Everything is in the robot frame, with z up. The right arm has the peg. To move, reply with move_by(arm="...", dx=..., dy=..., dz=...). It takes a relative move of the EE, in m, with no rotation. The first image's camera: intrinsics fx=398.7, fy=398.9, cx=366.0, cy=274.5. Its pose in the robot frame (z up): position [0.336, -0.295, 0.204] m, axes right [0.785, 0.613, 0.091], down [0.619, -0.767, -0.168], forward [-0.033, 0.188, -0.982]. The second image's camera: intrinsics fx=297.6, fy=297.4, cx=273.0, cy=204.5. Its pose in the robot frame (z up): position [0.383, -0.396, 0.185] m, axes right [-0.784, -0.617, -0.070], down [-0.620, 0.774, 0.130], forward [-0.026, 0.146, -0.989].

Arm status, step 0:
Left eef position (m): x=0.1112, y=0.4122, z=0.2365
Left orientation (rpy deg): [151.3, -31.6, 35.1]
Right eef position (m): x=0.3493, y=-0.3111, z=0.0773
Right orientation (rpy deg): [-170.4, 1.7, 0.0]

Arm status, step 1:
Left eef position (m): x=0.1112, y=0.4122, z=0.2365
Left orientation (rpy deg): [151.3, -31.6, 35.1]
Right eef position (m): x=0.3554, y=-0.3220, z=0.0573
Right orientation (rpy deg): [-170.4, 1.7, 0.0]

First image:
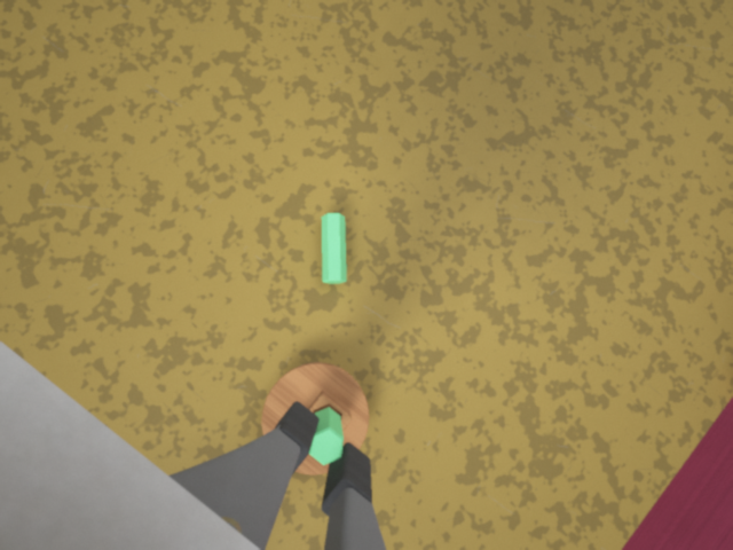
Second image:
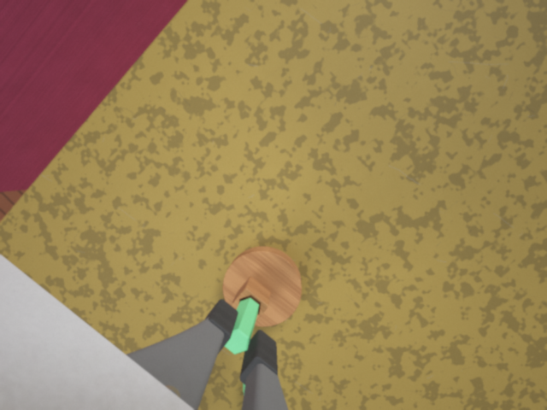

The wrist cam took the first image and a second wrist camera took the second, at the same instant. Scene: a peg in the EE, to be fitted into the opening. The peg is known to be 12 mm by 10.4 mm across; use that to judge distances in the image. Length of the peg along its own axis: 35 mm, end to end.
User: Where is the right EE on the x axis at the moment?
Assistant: 0.3554
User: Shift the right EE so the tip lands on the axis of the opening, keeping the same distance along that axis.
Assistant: move_by(arm="right", dx=-0.0001, dy=0.0001, dz=0.0000)
